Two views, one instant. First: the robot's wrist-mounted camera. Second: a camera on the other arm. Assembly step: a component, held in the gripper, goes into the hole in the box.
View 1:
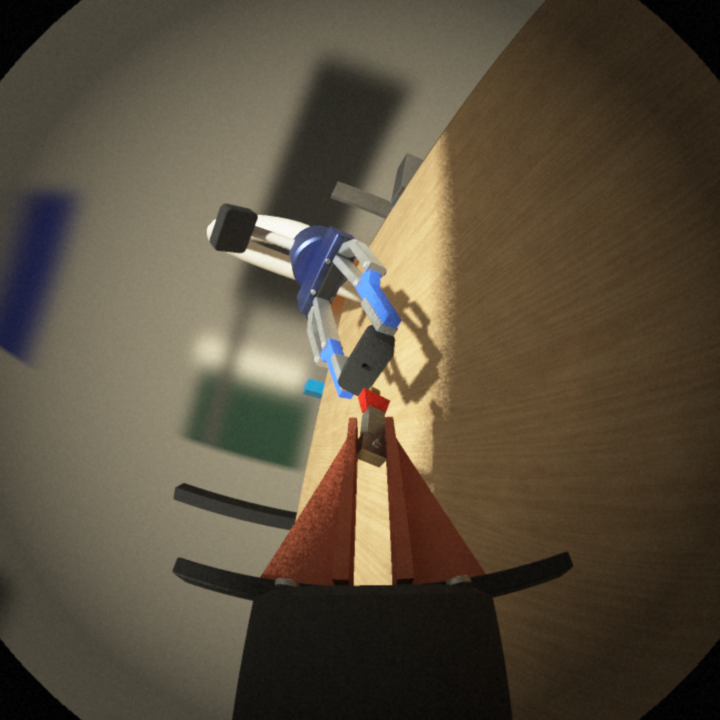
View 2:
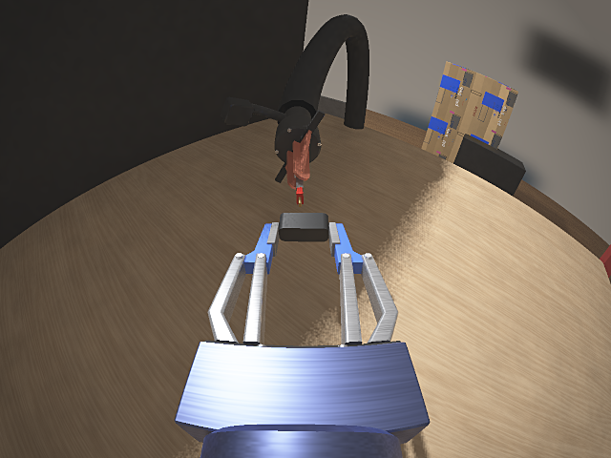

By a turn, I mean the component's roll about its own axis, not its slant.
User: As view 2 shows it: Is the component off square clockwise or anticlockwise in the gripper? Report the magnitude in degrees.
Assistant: anticlockwise, 31°
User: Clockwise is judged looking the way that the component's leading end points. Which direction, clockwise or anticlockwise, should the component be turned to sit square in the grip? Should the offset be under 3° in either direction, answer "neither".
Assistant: anticlockwise
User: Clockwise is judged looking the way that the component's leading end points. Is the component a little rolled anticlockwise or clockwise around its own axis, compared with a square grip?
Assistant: clockwise
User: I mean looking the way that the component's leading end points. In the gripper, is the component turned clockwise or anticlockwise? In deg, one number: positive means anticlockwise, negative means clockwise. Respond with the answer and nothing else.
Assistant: -31
